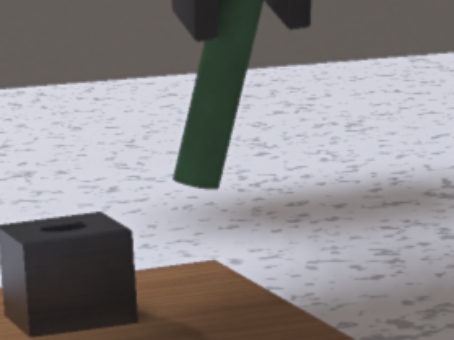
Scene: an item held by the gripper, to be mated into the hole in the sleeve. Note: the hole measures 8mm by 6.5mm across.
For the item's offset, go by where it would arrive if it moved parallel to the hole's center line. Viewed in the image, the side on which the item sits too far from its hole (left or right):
Right
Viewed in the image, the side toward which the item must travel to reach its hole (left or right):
Left
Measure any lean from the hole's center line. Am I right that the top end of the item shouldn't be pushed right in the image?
Yes
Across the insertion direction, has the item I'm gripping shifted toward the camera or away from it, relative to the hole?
It has shifted toward the camera.
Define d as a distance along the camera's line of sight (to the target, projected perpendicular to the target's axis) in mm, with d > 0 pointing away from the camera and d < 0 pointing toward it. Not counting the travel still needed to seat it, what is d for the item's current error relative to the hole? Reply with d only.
-38.5
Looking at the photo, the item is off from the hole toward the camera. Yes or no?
Yes
